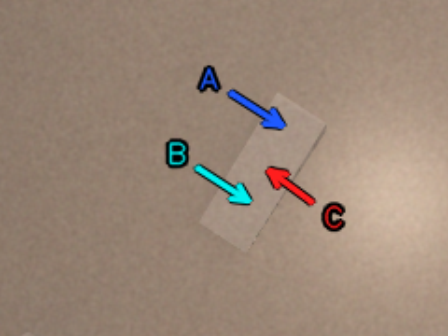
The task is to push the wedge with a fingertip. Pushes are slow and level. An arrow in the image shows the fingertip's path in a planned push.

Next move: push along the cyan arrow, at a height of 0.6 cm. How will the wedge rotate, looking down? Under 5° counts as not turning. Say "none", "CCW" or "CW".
CCW
